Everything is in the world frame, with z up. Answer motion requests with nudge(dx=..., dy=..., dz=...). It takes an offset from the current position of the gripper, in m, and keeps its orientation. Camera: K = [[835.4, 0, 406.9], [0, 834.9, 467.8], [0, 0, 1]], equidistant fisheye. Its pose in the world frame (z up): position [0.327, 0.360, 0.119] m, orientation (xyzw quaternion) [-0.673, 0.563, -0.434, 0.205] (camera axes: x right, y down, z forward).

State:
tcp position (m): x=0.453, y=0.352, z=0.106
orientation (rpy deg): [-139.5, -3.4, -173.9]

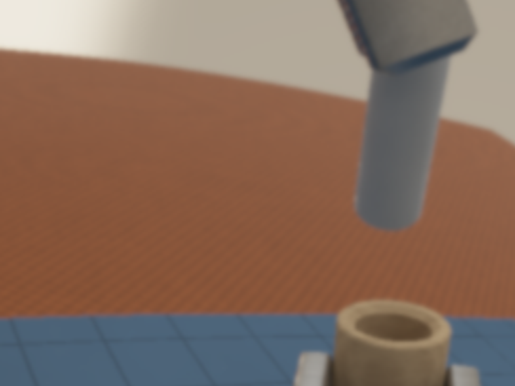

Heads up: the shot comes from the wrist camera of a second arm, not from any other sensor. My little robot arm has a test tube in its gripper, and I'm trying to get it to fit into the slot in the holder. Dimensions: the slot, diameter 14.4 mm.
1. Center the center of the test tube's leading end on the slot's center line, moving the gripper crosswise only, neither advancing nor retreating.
nudge(dx=0.001, dy=-0.003, dz=0.001)
